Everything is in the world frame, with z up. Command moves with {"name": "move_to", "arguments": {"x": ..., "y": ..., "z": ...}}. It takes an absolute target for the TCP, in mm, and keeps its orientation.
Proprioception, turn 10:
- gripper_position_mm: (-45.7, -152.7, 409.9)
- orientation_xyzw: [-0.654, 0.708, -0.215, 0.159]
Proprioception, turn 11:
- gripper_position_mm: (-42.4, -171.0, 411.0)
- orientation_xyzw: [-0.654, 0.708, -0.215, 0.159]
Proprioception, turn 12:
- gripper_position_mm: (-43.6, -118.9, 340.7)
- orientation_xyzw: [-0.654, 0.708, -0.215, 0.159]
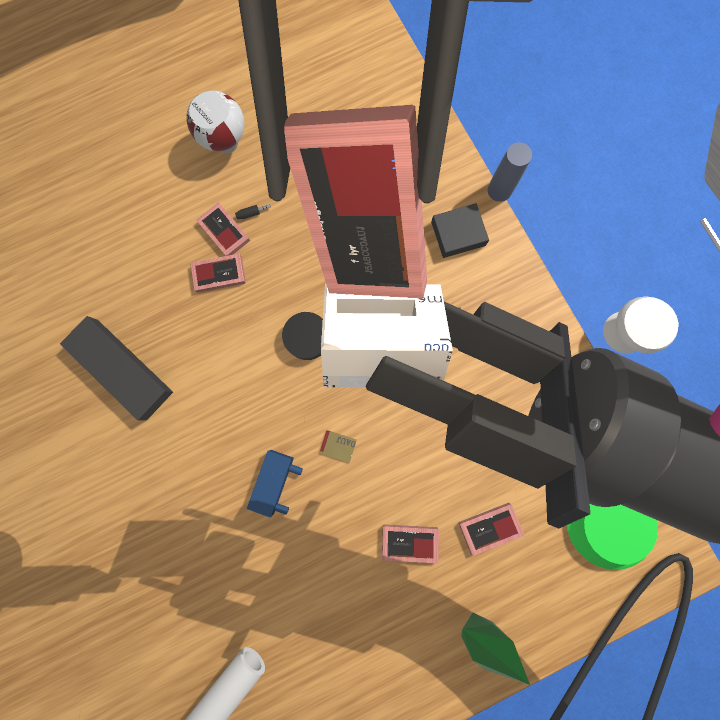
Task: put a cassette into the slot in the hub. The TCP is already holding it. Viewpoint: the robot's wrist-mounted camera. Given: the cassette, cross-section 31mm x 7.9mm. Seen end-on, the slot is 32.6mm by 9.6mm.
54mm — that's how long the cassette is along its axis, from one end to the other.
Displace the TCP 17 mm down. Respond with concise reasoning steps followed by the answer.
Now at (-43.6, -118.9, 340.7)
Move by (0.0, 0.0, -17.0)
x: -43.6 + 0.0 = -43.6
y: -118.9 + 0.0 = -118.9
z: 340.7 - 17.0 = 323.7
Answer: {"name": "move_to", "arguments": {"x": -43.6, "y": -118.9, "z": 323.7}}

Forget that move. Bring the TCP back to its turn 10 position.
{"name": "move_to", "arguments": {"x": -45.7, "y": -152.7, "z": 409.9}}

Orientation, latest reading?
[-0.654, 0.708, -0.215, 0.159]
